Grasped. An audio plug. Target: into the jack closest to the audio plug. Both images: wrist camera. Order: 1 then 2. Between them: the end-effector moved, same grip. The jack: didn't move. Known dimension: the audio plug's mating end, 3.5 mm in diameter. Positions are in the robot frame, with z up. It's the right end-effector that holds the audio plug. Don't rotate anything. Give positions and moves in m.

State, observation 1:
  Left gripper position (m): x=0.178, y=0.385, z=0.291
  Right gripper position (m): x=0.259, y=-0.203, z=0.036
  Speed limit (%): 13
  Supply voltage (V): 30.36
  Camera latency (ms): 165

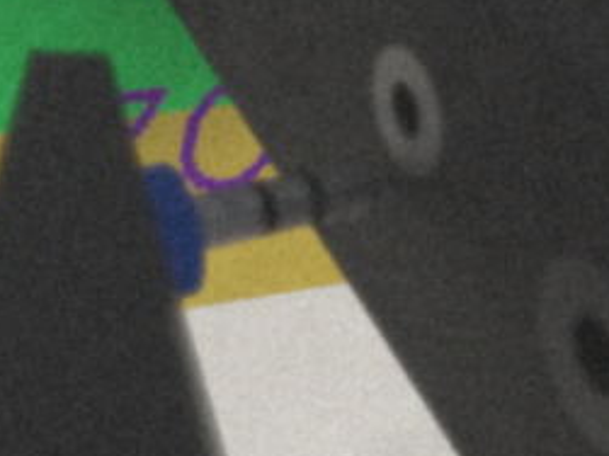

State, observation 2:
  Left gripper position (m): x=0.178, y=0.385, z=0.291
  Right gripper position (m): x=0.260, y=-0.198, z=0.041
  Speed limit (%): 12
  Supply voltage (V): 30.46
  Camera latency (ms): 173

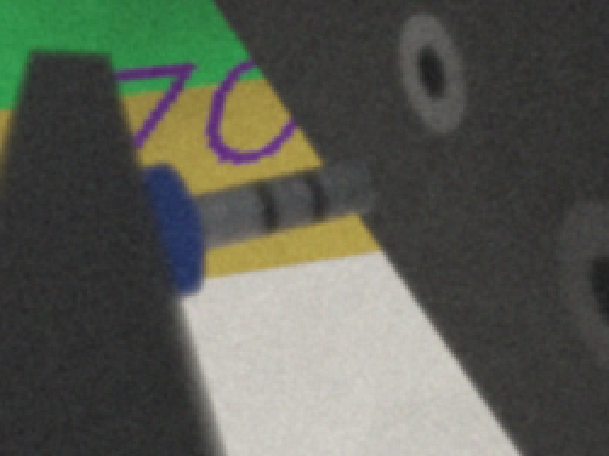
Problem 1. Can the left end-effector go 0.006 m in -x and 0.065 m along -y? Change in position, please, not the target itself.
x=-0.006, y=-0.065, z=0.000
